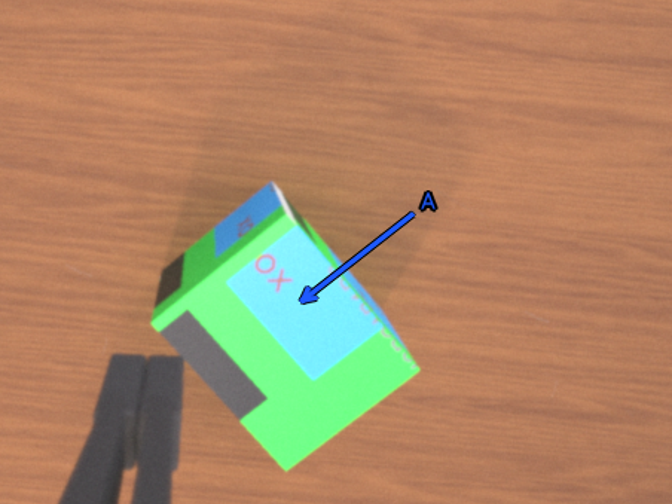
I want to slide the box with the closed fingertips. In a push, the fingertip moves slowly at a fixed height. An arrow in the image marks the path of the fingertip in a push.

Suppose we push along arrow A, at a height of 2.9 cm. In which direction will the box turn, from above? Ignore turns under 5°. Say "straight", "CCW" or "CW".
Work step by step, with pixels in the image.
The push goes from (412, 214) to (302, 300).
In the image, it goes mostly left.
The center of mass is at (278, 315). Projected to the push's height, it's at (279, 319).
The push's line passes through the center of mass.
Pushing left, through the center of mass, slides it with almost no turn.
Answer: straight
